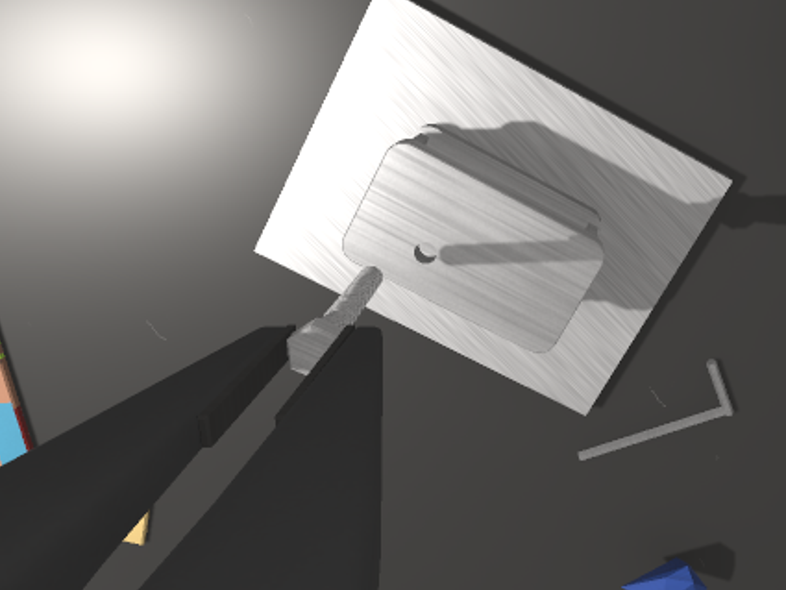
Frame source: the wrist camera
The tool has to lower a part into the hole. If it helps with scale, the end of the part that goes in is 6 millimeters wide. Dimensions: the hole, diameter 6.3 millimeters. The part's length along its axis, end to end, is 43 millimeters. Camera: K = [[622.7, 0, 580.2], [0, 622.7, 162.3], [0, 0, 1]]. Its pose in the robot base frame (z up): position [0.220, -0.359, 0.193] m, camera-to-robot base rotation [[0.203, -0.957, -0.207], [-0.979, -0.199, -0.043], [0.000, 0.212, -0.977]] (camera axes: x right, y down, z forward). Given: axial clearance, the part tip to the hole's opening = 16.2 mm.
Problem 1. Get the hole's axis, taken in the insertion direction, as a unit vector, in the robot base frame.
[0.00, 0.00, -1.00]
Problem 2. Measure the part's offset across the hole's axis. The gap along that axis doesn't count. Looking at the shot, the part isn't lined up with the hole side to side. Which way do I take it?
Right
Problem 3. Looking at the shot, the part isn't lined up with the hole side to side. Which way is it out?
Left
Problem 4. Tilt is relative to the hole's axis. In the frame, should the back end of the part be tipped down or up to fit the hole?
down
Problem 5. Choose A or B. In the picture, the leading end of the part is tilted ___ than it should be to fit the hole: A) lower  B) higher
A
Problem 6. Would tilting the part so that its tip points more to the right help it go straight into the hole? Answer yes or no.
yes
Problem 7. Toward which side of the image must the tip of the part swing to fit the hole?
Right
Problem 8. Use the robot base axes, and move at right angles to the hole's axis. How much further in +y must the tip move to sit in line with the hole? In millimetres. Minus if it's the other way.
-9.4
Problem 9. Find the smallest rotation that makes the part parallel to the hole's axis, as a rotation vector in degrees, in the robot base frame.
[-4, -5, 0]
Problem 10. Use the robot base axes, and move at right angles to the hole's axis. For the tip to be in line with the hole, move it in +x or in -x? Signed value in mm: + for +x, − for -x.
+2.2
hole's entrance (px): x=425, y=253
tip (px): x=371, y=276
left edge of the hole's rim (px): x=413, y=253
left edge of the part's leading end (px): x=359, y=277
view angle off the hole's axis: 25 degrees
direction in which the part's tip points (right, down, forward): [-0.08, -0.14, 0.99]
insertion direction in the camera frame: [0.00, -0.21, 0.98]
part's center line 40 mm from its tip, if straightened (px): x=302, y=359
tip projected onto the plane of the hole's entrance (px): x=390, y=253
